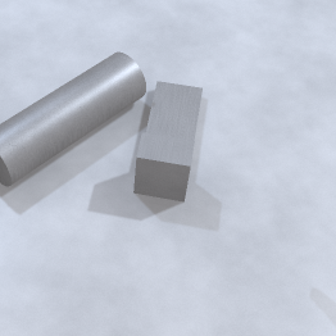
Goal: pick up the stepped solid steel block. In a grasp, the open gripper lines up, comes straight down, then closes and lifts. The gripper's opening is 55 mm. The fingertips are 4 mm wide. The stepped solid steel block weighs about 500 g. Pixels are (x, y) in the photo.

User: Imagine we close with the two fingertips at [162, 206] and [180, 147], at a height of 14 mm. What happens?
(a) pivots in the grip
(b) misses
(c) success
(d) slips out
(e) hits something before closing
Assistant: c
